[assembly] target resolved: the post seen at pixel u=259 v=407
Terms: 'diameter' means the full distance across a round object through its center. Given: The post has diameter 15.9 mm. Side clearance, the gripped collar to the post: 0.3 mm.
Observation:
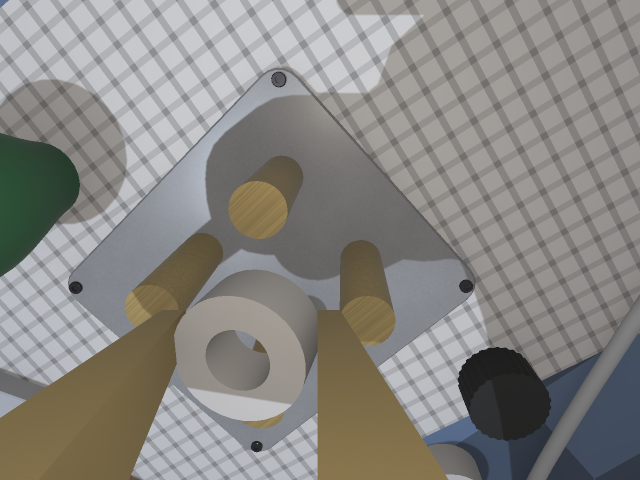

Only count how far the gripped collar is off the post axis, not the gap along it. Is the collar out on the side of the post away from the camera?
No
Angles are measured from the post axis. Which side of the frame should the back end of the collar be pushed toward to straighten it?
Right
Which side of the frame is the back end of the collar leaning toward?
Left
